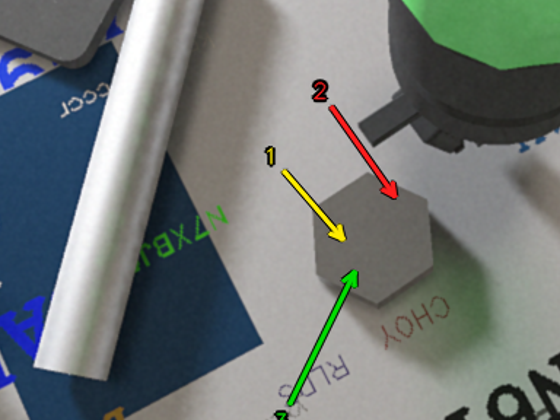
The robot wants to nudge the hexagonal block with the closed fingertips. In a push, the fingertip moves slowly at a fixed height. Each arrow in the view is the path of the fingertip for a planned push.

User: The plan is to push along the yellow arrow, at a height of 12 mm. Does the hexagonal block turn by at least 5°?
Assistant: Yes.
